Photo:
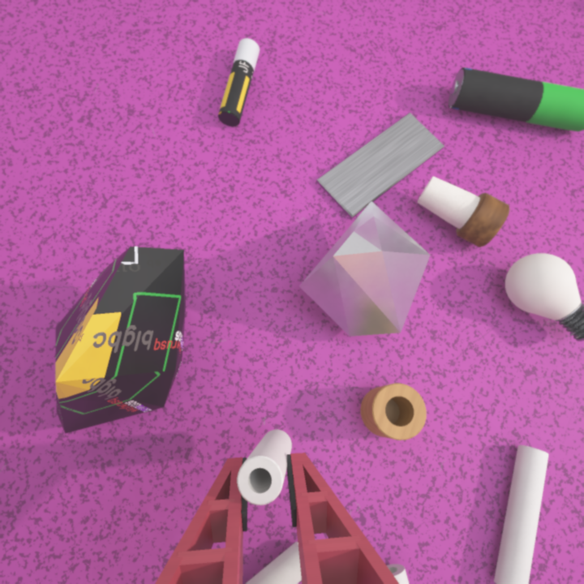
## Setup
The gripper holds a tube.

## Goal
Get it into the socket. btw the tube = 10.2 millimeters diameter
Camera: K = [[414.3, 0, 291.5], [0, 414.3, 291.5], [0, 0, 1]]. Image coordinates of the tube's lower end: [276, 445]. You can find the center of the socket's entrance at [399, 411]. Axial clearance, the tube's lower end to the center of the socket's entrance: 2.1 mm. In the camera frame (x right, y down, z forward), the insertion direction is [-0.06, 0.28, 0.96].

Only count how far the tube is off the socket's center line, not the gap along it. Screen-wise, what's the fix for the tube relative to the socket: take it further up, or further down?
Take it further up on the screen.
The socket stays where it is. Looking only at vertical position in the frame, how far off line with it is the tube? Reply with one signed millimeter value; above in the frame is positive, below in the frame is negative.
-11.1 mm
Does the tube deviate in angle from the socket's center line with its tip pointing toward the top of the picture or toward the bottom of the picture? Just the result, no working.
Up
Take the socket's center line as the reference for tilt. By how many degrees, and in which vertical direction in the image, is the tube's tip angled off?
5° up
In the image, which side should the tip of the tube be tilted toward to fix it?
Left
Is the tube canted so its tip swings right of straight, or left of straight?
Right
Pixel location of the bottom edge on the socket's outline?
[400, 426]
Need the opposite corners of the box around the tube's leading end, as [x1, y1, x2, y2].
[261, 429, 291, 461]
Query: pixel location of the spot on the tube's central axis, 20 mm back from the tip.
[271, 456]
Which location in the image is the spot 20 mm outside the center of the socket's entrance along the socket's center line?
[419, 410]
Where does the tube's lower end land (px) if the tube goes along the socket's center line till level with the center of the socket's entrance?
[276, 444]
